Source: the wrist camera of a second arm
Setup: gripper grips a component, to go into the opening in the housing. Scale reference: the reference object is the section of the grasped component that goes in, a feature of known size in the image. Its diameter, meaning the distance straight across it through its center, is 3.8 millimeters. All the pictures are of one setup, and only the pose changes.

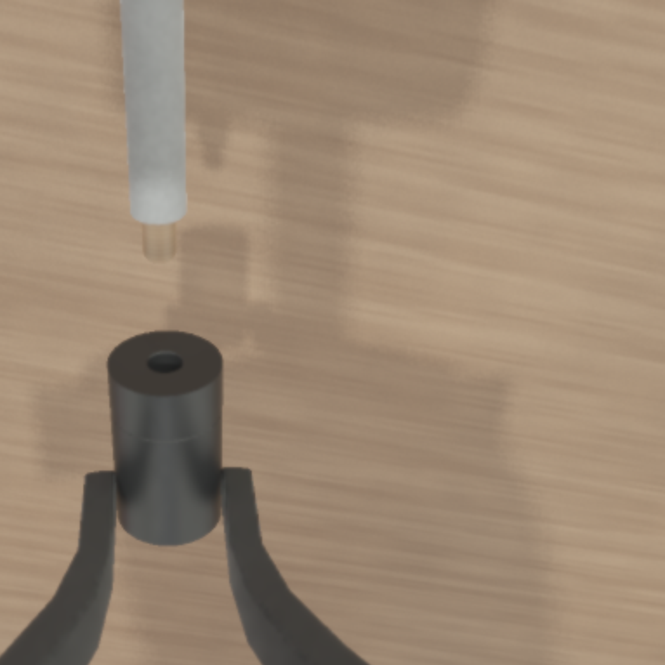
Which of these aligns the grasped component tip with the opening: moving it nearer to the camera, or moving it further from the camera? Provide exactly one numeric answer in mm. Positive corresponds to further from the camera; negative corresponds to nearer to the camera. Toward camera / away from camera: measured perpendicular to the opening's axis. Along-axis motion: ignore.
0
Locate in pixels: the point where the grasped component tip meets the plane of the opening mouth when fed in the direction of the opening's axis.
(163, 362)

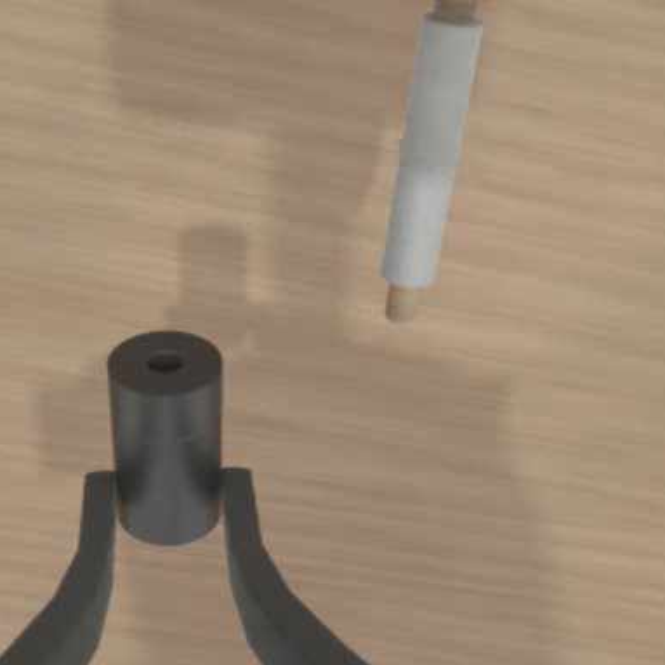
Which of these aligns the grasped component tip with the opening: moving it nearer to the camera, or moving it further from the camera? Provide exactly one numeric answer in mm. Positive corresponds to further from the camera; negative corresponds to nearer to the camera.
-4
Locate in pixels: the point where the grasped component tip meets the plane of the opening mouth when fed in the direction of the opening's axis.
(395, 352)

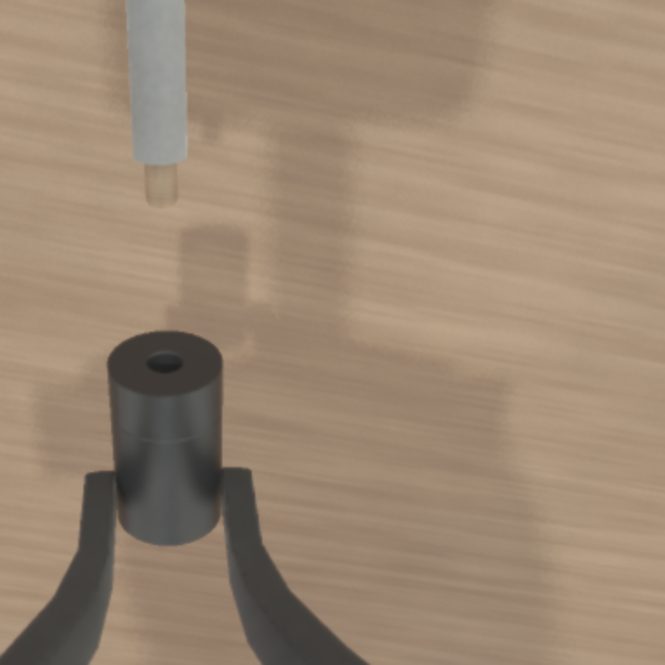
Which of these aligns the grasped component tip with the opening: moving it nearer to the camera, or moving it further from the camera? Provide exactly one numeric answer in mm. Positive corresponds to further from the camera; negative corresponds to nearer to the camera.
-7
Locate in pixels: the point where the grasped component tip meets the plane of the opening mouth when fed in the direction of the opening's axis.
(165, 330)

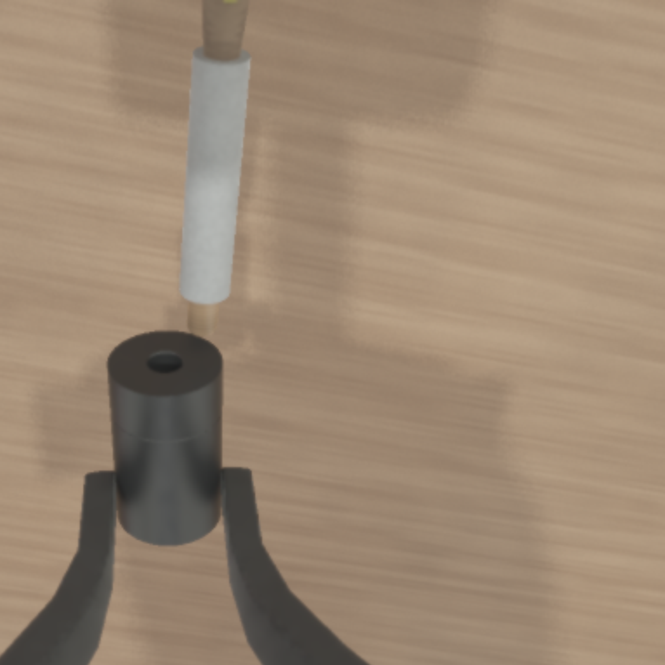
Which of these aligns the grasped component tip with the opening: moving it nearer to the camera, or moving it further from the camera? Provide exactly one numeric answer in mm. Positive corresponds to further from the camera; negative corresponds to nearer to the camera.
-6
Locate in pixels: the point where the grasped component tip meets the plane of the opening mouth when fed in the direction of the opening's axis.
(201, 334)

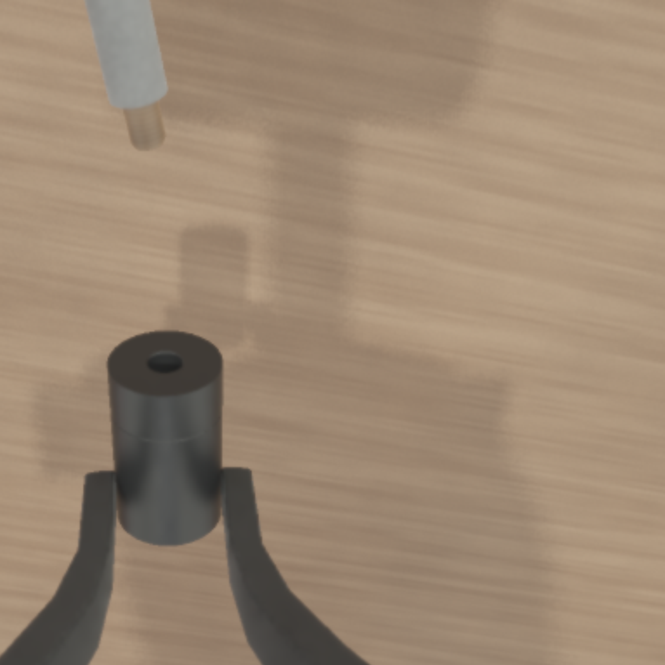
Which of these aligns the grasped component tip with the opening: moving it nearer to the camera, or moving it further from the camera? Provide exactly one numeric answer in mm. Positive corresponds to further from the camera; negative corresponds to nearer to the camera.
-1
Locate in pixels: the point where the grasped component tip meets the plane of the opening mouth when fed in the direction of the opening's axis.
(156, 359)

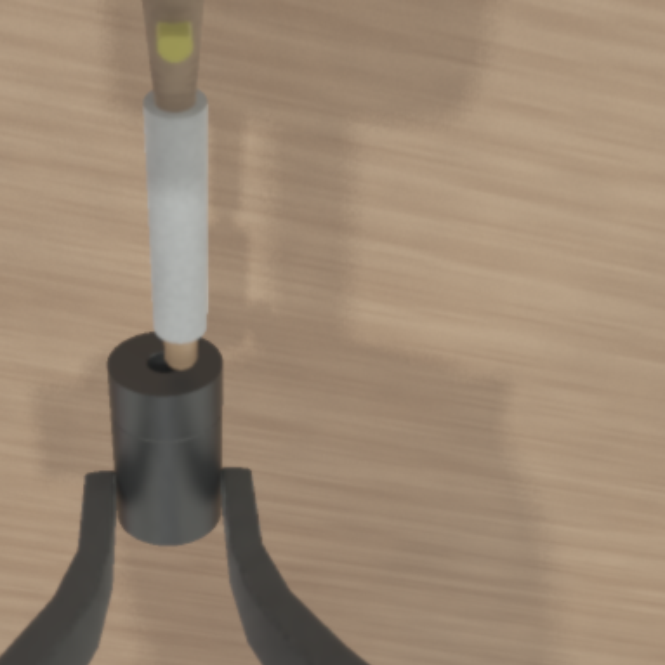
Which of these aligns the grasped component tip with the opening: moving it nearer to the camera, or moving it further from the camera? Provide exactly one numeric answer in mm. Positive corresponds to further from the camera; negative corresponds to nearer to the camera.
2
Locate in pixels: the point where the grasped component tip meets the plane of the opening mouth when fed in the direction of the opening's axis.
(181, 371)

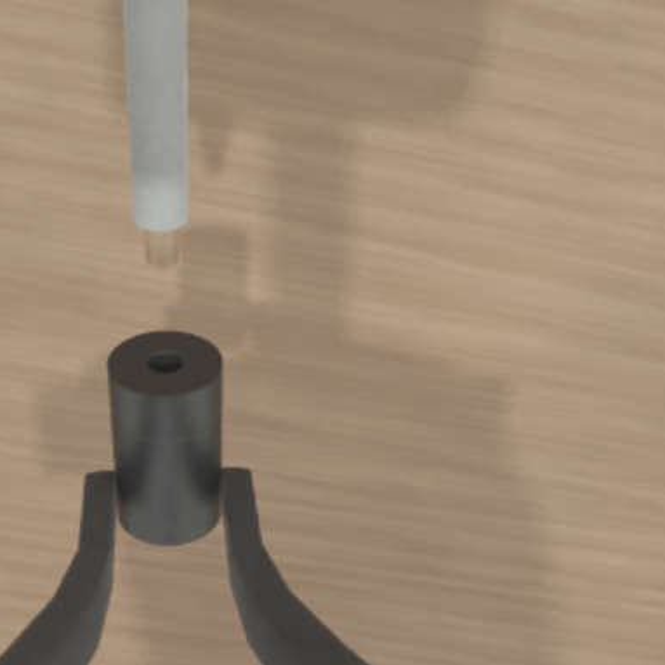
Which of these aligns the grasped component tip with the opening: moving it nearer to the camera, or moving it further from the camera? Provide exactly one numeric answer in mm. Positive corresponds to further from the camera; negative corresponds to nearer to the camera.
0
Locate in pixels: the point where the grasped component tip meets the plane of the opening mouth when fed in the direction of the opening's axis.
(165, 362)

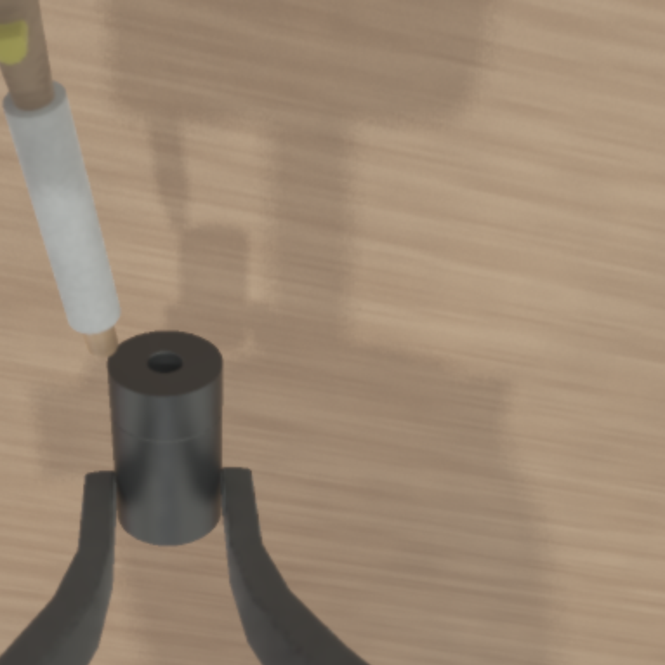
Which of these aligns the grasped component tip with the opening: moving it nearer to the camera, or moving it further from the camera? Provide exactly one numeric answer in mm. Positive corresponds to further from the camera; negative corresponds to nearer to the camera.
1
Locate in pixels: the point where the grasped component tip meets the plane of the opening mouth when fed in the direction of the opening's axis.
(105, 369)
